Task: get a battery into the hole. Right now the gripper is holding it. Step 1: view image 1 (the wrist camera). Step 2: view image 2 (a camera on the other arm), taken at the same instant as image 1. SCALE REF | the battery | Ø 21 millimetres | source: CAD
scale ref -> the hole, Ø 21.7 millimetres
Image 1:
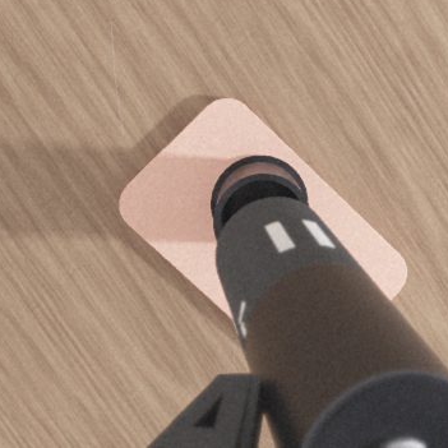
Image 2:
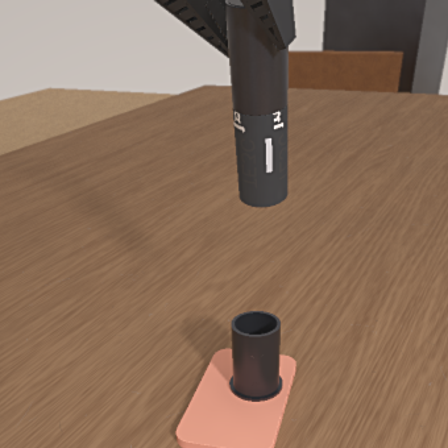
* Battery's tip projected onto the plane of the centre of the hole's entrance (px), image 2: x=262, y=321
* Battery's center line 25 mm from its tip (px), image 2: x=261, y=136
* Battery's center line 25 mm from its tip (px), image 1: x=302, y=303
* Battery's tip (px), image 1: x=273, y=252
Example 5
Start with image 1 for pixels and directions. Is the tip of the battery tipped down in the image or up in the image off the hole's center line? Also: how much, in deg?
8° up
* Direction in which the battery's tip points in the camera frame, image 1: [-0.32, -0.14, 0.94]
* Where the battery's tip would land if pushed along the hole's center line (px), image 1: x=264, y=206
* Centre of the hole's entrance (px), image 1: x=263, y=222
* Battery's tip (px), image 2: x=263, y=195
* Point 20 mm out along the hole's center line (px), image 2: x=255, y=287
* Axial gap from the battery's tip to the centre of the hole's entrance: 62.6 mm
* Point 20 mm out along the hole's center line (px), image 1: x=265, y=235
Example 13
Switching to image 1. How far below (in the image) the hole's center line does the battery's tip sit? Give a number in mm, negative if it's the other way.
-4.0
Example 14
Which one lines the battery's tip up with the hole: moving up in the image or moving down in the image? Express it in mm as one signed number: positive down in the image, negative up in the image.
4.0
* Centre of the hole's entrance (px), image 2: x=255, y=323
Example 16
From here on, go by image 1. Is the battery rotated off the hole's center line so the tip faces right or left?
Left
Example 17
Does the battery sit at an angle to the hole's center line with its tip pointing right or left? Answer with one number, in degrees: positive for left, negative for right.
8
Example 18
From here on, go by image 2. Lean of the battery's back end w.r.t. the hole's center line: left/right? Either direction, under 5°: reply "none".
none
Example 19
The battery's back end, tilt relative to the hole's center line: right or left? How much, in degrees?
2° left
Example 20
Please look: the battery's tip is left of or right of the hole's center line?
Right
